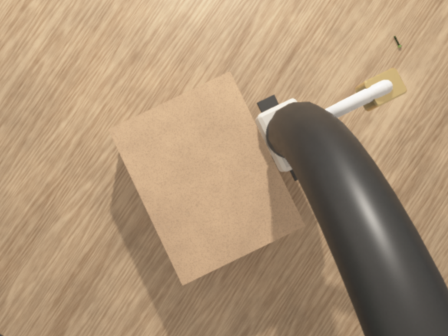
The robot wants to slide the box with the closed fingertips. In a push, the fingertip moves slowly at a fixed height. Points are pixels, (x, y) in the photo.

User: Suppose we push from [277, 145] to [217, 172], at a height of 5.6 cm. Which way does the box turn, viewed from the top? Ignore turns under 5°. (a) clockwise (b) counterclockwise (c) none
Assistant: c
